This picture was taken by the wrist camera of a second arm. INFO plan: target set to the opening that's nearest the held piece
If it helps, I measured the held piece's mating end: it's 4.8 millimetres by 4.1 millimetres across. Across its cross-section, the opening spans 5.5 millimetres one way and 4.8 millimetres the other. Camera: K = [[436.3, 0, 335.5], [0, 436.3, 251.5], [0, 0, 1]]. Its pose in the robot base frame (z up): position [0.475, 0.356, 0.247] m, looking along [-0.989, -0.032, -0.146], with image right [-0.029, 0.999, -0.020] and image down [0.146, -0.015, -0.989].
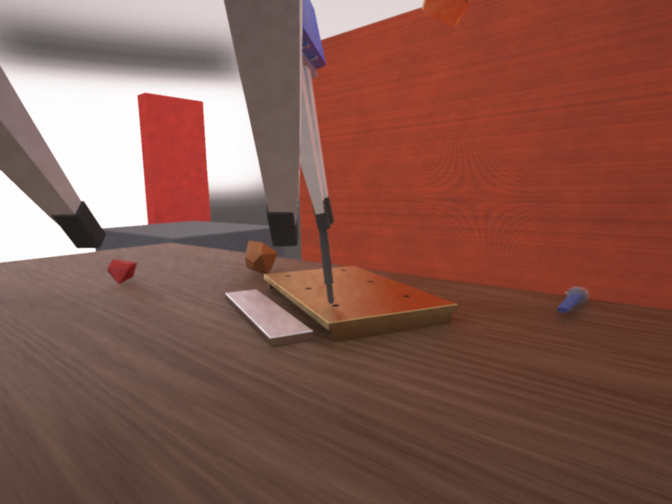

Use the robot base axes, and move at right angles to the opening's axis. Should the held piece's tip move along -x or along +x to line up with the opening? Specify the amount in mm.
Unclear from this view: somewhere between 6.0 mm -x and 5.0 mm +x. A closer look or another angle would help.
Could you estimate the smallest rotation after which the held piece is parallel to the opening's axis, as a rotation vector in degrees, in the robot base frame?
[-6, 14, 0]
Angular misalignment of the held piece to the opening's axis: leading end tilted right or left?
right
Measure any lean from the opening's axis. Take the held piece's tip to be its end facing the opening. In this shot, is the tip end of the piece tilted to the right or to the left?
It's tilted to the right.
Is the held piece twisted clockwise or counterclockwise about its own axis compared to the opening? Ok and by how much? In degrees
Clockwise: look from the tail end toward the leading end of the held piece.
Can't tell exactly from this view: somewhere between 64° clockwise and 1° counterclockwise. I'd look again from closer, or from another side.
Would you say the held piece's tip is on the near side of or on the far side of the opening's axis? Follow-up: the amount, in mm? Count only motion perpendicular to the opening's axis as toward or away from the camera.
Hard to tell from this view: probably between 8.0 mm to the near side and 3.0 mm to the far side. A closer look or another angle would help.
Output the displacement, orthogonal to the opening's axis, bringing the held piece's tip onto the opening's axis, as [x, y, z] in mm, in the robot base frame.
[-1.4, 2.8, 0.0]
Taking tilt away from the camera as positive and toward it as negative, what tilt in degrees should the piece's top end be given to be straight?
-14°
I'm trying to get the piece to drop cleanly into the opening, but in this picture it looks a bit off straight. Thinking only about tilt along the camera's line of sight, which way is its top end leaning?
Away from the camera
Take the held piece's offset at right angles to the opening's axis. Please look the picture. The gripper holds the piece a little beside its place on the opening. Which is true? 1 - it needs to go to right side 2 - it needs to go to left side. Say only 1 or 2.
1
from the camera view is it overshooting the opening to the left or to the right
to the left
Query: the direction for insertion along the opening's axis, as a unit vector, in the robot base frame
[0.00, 0.00, -1.00]
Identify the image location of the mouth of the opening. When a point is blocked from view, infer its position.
(335, 305)
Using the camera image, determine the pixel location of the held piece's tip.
(331, 303)
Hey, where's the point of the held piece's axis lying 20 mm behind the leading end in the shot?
(327, 274)
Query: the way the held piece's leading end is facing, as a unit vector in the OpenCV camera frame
[0.12, 0.99, -0.10]
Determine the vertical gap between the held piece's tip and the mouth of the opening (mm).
1.6 mm
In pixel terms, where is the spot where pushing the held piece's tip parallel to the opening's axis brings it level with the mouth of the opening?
(331, 306)
